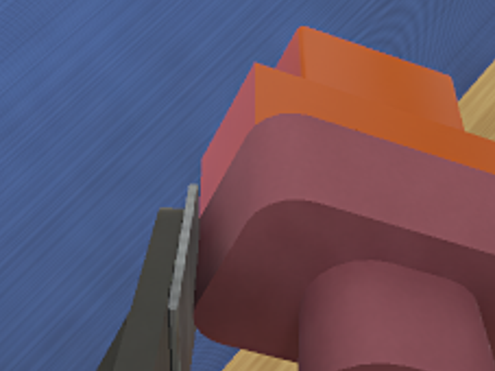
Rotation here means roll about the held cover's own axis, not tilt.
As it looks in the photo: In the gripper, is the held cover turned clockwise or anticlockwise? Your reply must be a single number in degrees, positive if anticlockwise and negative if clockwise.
-24
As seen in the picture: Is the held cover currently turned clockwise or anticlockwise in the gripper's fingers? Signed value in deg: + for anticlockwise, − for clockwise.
-24
